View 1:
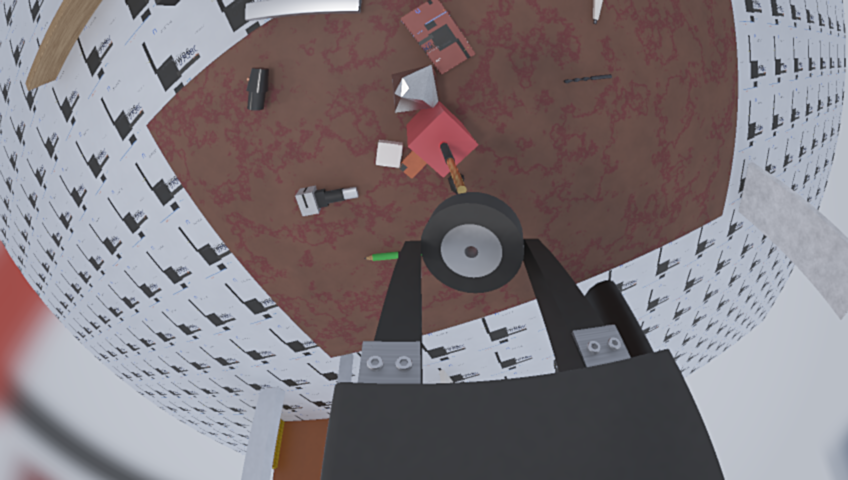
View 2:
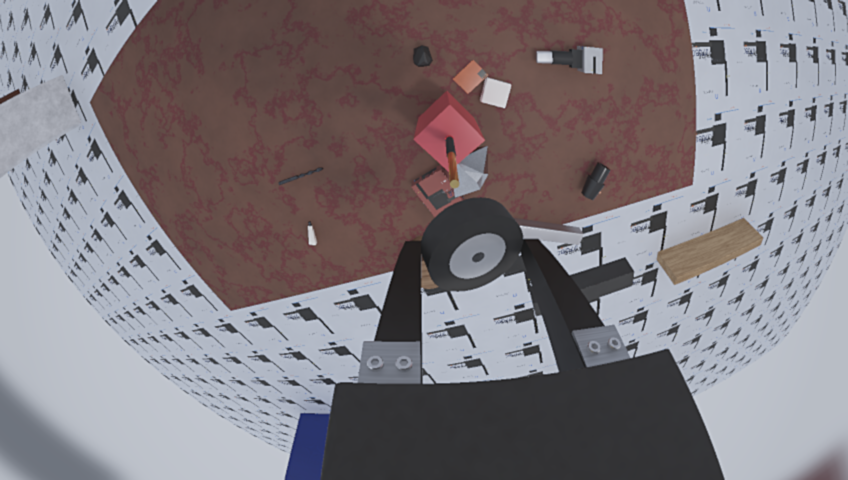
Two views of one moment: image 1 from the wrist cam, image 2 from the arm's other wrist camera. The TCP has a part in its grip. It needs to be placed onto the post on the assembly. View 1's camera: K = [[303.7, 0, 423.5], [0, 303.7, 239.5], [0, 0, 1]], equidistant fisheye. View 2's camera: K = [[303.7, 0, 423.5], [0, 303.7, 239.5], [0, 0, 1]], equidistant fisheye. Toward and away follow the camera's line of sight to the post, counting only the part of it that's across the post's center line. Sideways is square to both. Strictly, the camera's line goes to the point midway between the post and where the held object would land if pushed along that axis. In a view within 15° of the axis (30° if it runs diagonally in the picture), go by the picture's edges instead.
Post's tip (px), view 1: (461,189)
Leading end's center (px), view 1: (474,236)
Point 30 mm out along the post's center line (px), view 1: (471,213)
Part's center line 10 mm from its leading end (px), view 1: (472,247)
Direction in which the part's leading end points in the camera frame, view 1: [0.25, -0.49, 0.84]
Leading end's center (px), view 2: (466,237)
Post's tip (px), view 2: (454,184)
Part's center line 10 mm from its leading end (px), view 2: (474,251)
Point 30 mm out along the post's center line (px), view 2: (457,208)
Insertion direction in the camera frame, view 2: [0.04, -0.59, 0.80]
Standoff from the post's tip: 54.2 mm
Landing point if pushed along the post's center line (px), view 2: (459,186)
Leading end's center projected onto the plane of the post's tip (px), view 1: (456,187)
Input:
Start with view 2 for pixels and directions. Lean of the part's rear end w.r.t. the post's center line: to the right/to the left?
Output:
Right
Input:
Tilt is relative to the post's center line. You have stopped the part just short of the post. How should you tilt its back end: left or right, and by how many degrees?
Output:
Left, 17°
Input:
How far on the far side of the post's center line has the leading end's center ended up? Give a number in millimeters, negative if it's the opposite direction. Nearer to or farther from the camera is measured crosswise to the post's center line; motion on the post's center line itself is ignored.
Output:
2.2
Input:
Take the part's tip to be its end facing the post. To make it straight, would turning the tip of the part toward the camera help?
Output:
No
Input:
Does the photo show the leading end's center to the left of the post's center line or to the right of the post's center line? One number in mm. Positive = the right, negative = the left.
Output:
2.9
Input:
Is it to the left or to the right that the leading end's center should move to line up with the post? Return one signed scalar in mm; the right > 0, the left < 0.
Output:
-2.9
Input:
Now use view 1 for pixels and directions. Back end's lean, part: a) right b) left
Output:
b
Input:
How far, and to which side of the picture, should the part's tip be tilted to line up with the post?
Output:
15° to the left
